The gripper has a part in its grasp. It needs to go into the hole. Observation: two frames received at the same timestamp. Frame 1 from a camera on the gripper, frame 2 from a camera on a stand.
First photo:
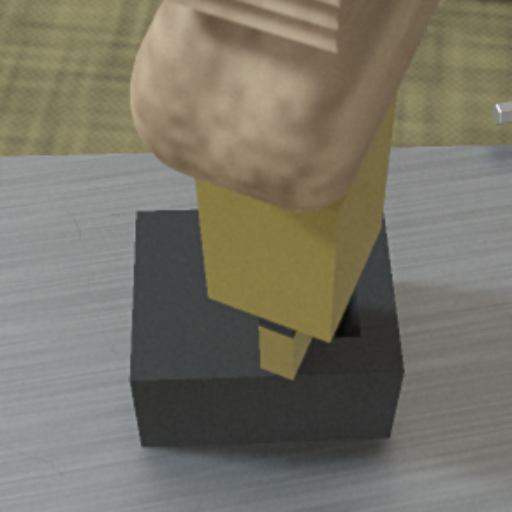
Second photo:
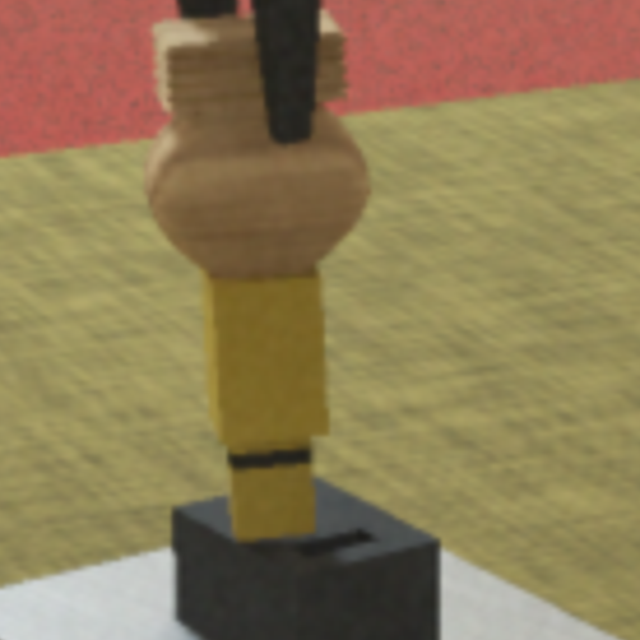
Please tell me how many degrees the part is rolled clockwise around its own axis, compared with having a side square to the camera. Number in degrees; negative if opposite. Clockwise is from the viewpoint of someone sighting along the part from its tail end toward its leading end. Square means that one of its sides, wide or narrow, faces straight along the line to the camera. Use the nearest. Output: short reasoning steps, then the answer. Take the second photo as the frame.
Across its leading end, its midline runs from [235, 536] to [312, 528]
Square to the camera, that would run from [235, 534] to [312, 530]
So it's rolled about 7° counterclockwise
So: -7
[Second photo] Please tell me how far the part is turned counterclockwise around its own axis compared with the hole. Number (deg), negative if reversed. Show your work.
Across its leading end, its midline runs from [235, 536] to [312, 528]
Matched to the hole, that would run from [241, 541] to [305, 523]
So it's rolled about 26° clockwise
So: -26
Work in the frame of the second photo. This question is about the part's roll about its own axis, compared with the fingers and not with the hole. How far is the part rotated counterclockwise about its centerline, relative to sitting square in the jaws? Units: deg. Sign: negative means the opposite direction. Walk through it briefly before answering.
Across its leading end, its midline runs from [235, 536] to [312, 528]
Square in the fingers, that would run from [240, 540] to [307, 524]
So it's rolled about 21° clockwise
So: -21
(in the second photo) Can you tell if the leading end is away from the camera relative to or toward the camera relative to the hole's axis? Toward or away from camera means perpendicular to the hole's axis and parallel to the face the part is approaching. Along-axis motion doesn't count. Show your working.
The second photo: leading end at [273, 532], hole at [333, 543]
The first photo: leading end at [295, 335], hole at [336, 293]
Let g be the gap along the axis, d the offset away from the second photo's camera, and s the offset to the right in the second photo
s ≈ -10.5 mm
In the second photo it looks 1.8 mm out along the axis: 0.93 g + 0.36 d = 1.8
In the first photo it looks -5.2 mm across the axis (right is positive): -0.91 d + 0.42 s = -5.2
Solving: g = 1.6 mm, d = 0.9 mm
So: away
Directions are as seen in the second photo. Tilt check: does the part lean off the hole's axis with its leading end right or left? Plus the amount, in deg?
right, 3°
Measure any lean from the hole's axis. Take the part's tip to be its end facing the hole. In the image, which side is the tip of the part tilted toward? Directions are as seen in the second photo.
Right
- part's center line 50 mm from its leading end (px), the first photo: [298, 117]
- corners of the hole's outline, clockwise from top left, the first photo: [312, 251], [352, 250], [361, 337], [319, 338]
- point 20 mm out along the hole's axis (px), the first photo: [344, 214]
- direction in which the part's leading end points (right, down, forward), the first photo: [0.00, 0.58, 0.82]
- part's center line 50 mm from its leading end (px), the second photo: [259, 260]
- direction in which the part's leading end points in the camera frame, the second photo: [0.05, 0.96, 0.29]
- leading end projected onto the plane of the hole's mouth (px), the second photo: [273, 541]
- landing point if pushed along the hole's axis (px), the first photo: [295, 341]
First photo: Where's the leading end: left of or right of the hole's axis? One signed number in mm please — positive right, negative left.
-5.5
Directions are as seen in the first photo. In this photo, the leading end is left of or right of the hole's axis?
left
